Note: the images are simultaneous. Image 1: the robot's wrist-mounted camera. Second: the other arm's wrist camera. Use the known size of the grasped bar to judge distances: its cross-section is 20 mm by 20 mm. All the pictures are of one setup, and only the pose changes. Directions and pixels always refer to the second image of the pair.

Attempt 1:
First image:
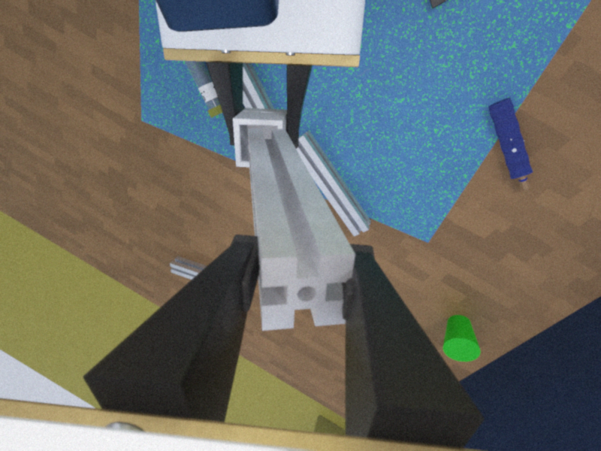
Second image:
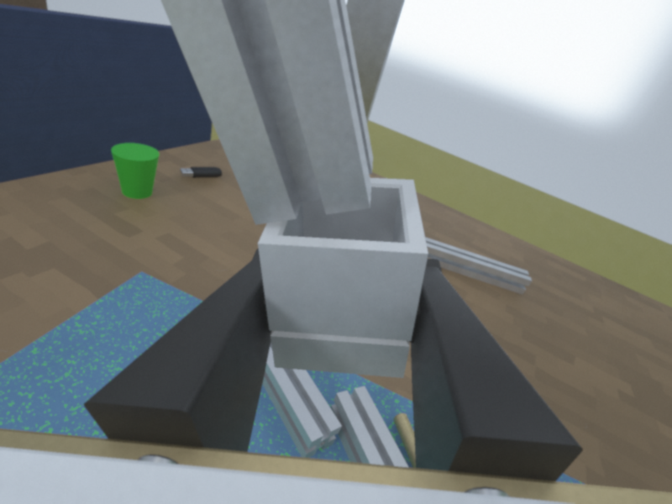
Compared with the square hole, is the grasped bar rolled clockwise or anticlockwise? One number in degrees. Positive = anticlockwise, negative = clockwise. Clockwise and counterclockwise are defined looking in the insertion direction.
-1
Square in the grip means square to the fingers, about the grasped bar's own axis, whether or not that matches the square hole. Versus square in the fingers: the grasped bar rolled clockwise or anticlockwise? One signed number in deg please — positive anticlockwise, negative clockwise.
0

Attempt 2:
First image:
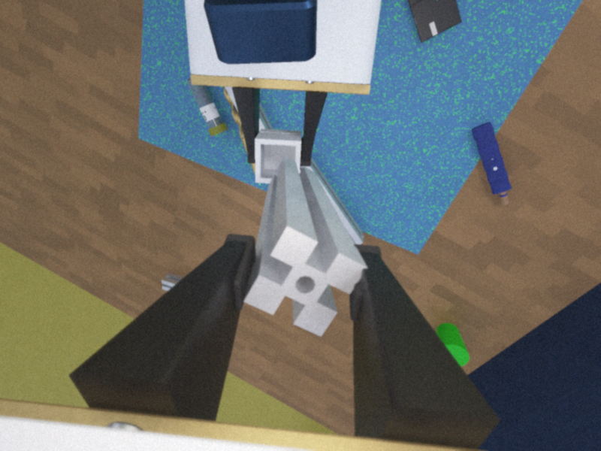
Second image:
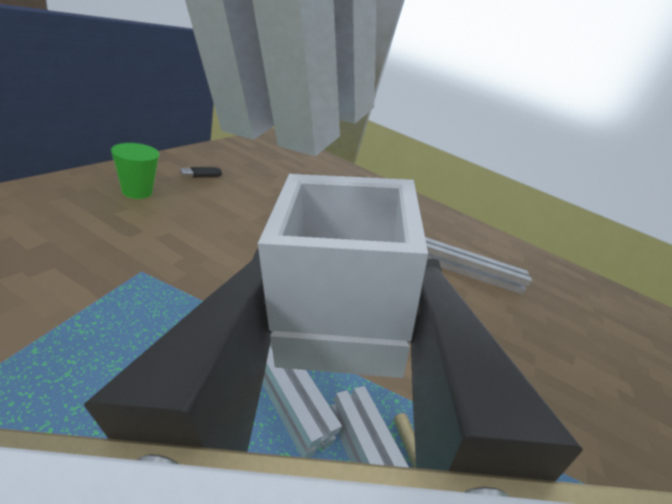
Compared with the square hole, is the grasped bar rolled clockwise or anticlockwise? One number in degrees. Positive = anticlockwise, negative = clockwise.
-27
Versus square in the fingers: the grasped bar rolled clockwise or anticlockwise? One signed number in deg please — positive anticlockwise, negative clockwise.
-26

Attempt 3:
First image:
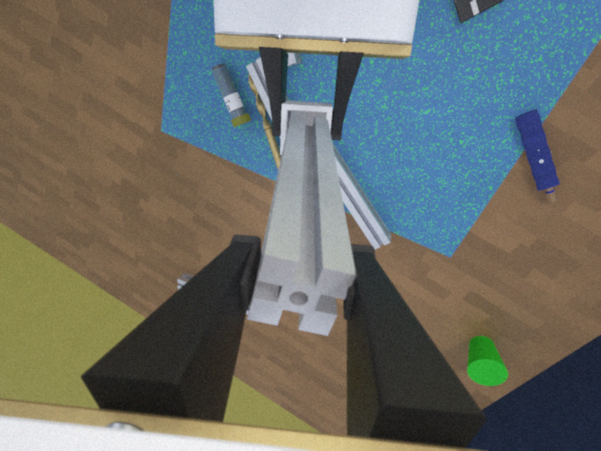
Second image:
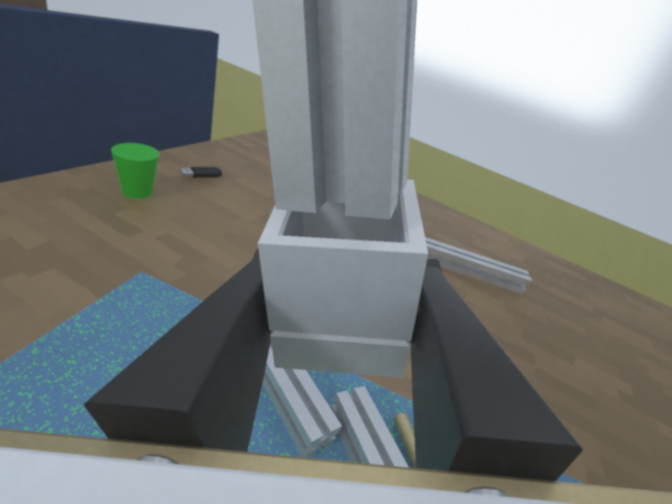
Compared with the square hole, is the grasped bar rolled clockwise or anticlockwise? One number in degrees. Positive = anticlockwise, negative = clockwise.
-12
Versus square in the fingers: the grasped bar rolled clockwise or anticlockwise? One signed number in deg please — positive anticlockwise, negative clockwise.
-13
